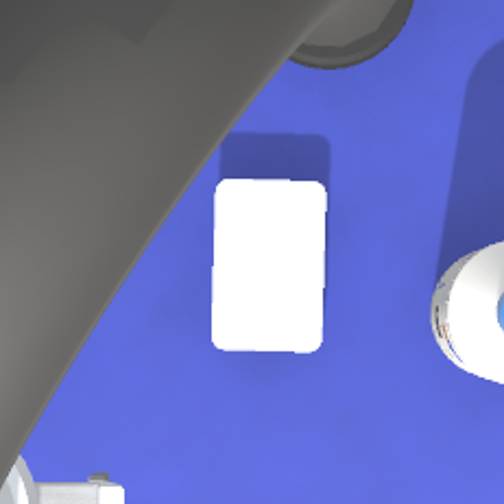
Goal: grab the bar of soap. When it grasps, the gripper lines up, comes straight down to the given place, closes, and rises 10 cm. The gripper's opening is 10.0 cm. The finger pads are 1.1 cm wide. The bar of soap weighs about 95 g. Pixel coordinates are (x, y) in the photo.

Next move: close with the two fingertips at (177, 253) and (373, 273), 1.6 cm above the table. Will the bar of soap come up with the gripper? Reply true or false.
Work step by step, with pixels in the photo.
Way in: clear.
The fingers overlap it by 0.9 cm from their tips.
Width at the pads: 5.6 cm
Once gripped, the pads press on it head-on.
Weight: about 95 g
Center of mass: (269, 266), 0.1 cm horizontally from the middle of where it's gripped
The pads can hold that.
Answer: true
